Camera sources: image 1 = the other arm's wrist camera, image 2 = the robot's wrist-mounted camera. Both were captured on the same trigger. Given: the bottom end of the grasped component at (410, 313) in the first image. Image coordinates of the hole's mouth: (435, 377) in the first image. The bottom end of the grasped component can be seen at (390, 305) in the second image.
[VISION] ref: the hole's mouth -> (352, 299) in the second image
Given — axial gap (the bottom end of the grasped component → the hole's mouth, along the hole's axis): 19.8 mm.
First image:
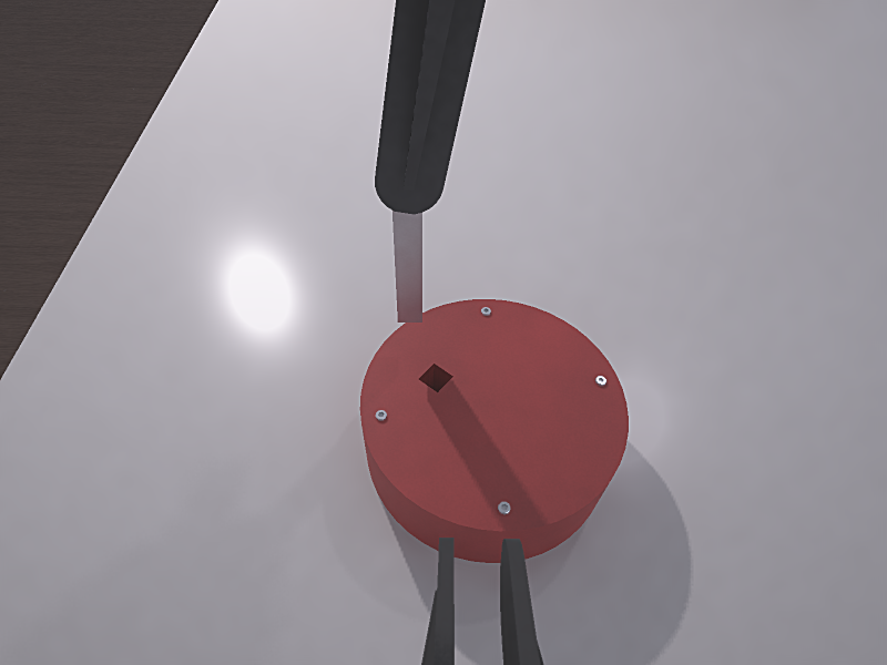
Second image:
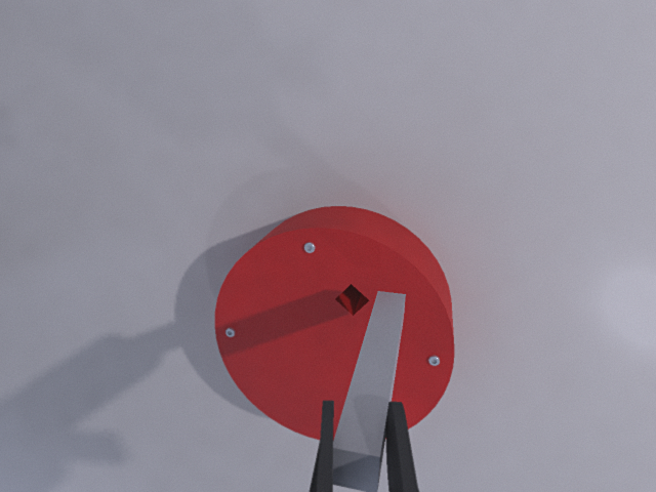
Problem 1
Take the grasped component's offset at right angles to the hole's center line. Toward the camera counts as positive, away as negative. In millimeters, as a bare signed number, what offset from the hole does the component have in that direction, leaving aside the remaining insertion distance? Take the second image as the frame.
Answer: 13.6
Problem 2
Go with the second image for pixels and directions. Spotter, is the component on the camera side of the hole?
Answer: Yes
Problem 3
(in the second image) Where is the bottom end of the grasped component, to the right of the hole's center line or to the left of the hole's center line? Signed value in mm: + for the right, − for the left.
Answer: 14.1
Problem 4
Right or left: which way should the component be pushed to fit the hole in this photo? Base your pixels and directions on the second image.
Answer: It should be pushed to the left.
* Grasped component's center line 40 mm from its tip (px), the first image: (408, 235)
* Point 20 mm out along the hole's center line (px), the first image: (436, 347)
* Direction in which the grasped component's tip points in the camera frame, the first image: [-0.03, 0.63, 0.78]
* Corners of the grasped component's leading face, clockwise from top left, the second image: (378, 291), (405, 294), (403, 318), (376, 315)
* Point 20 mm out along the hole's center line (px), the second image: (342, 324)
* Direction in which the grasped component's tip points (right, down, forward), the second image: [0.22, -0.33, 0.92]
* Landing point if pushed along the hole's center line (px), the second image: (396, 281)
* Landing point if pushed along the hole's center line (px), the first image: (410, 344)
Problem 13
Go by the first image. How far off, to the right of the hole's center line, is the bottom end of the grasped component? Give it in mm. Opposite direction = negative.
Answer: -10.1
